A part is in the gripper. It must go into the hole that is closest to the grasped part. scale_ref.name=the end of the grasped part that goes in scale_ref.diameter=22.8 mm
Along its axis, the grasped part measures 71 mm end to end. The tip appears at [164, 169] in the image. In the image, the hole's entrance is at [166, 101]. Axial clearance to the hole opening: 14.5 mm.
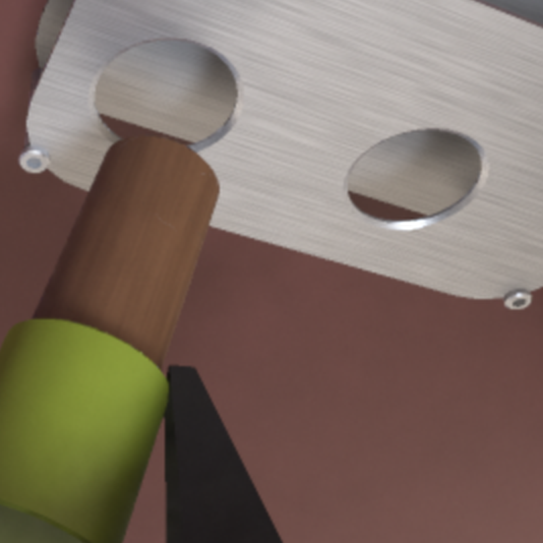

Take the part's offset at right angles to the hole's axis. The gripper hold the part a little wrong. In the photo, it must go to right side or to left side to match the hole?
Right side

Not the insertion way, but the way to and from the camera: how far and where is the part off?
4.7 mm too far from the camera

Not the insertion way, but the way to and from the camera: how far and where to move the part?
4.7 mm closer to the camera

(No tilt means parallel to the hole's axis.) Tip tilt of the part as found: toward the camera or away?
As found, the tip is tilted 5° toward the camera.

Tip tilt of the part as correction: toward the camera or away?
As correction, the tip should be tilted 5° away from the camera.

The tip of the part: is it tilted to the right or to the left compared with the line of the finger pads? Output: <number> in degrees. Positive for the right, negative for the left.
18

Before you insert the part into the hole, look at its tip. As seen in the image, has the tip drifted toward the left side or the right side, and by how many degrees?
The right side, 19 degrees

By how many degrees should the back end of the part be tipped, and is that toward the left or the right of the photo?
19°, toward the right.
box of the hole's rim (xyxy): [94, 43, 237, 153]
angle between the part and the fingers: 20°
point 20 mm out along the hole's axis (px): [170, 172]
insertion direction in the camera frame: [0.00, -0.70, 0.71]
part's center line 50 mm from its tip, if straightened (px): [176, 403]
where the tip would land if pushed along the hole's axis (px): [161, 119]
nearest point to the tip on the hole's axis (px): [169, 151]
